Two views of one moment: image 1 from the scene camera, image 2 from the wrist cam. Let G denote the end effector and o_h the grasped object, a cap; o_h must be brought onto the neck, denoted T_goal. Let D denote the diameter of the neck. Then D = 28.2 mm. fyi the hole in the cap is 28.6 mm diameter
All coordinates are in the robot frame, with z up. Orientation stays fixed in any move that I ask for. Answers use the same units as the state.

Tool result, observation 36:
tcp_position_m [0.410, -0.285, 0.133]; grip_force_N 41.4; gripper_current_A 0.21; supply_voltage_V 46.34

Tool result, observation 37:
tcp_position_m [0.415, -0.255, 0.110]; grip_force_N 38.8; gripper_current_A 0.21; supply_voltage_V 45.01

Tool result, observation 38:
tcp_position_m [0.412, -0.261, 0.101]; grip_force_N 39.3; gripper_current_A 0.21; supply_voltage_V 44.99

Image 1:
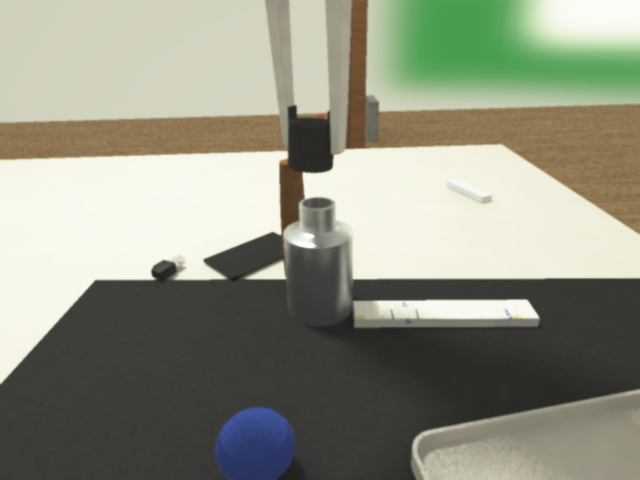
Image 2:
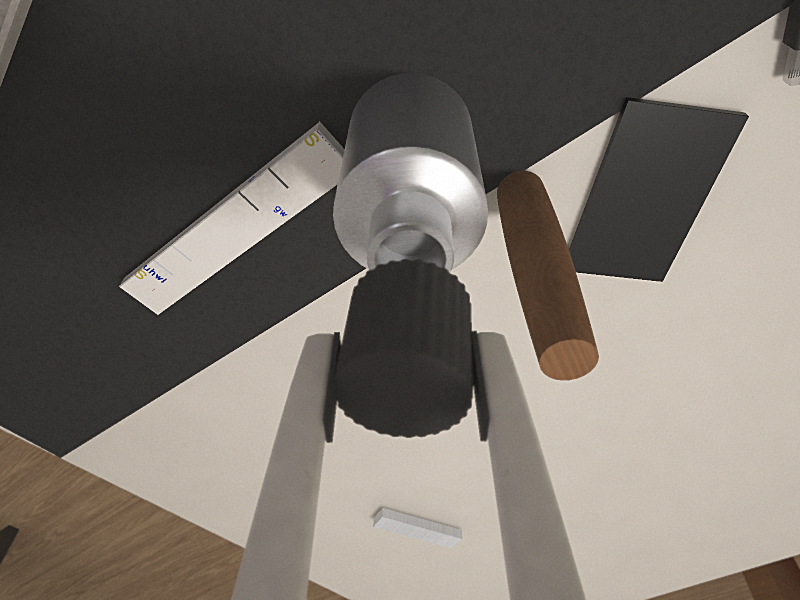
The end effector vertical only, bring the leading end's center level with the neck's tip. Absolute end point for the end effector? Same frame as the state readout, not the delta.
[0.412, -0.261, 0.071]
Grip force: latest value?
39.3 N
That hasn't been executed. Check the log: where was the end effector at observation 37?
[0.415, -0.255, 0.110]
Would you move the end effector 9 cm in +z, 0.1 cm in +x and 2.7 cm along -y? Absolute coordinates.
[0.413, -0.288, 0.191]
